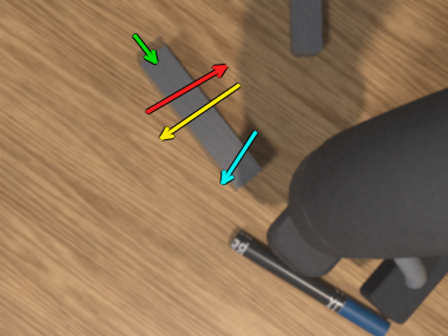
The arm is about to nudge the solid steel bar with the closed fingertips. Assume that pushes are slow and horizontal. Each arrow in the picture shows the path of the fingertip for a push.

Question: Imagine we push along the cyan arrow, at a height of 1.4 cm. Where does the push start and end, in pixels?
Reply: From [255, 132] to [223, 182]

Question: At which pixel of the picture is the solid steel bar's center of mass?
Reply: [200, 119]

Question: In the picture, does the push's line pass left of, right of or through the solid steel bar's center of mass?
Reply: Right of it

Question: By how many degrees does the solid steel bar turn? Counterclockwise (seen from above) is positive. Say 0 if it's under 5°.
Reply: -28
